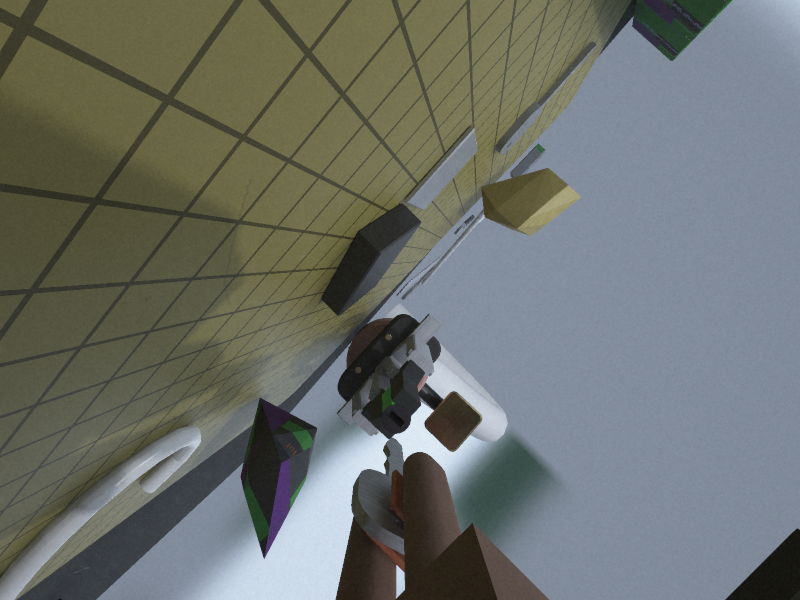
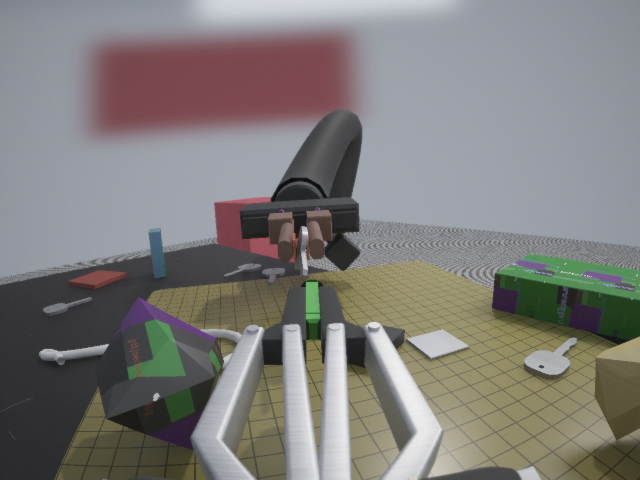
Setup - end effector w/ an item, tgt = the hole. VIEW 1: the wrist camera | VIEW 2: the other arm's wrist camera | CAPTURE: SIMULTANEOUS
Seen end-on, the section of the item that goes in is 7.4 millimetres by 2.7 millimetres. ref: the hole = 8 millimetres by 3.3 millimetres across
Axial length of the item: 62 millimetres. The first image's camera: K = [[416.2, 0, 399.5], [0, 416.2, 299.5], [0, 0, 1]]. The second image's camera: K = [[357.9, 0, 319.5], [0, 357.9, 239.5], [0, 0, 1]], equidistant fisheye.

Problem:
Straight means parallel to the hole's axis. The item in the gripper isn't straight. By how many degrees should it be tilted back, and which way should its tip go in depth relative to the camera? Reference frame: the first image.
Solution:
5.0°, tip away from the camera

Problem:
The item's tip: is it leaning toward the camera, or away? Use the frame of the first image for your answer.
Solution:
toward

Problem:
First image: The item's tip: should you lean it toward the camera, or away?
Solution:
away

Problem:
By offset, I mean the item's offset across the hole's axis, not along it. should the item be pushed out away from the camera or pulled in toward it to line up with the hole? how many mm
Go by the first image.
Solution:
pulled in toward the camera, 2.8 mm

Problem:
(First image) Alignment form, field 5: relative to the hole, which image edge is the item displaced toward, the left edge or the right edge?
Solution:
Left edge

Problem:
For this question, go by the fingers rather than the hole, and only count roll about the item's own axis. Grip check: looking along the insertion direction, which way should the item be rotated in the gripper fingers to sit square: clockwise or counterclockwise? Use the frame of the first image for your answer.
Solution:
Clockwise

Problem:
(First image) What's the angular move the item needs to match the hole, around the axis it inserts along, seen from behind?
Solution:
12.3 degrees clockwise

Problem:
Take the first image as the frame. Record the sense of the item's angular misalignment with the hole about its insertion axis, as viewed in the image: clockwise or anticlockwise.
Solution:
anticlockwise

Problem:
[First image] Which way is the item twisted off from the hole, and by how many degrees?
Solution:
Counterclockwise, 12.3°
